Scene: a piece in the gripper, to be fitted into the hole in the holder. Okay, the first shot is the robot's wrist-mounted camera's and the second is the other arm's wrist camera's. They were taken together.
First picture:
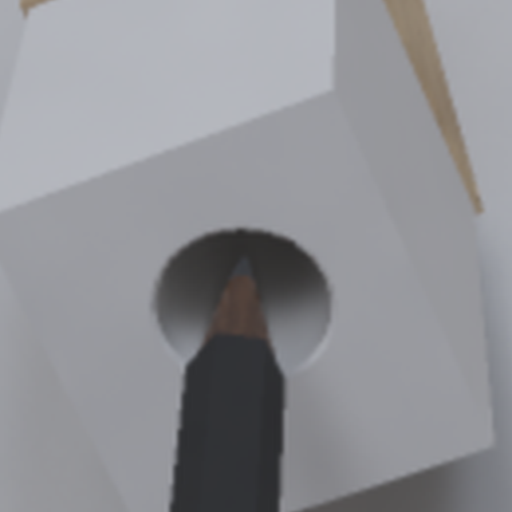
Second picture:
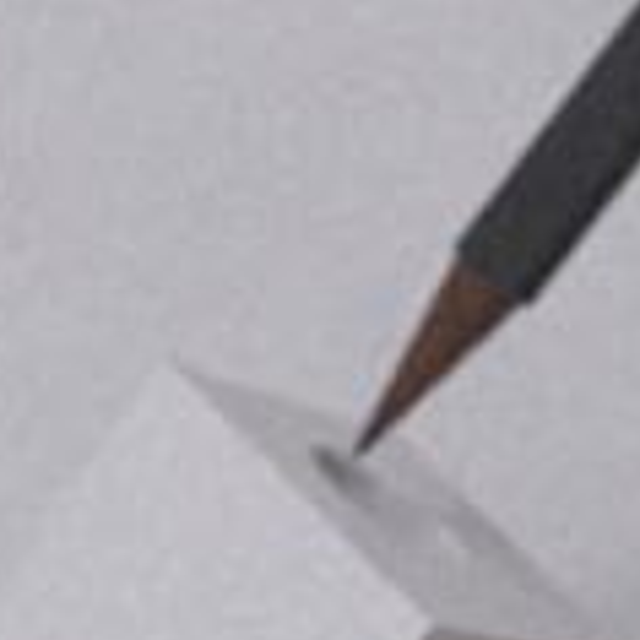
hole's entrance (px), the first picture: x=243, y=309
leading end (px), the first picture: x=243, y=261
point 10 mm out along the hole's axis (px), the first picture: x=238, y=375
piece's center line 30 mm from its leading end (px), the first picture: x=227, y=477
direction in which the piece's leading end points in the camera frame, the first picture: [0.06, -0.45, 0.89]
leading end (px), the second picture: x=354, y=456
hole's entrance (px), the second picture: x=390, y=506
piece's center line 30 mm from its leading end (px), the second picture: x=605, y=127
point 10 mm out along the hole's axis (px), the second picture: x=471, y=400
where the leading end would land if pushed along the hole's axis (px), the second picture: x=338, y=478
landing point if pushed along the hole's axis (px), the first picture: x=244, y=248
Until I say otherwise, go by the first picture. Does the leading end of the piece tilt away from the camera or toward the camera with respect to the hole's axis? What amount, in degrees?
0.0°
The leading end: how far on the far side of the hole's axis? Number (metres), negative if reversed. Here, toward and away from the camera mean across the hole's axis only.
-0.0054
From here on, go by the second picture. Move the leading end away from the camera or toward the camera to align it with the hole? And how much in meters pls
away, 0.0032 m
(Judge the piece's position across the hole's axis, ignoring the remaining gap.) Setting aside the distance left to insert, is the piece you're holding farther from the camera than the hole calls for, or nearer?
Nearer
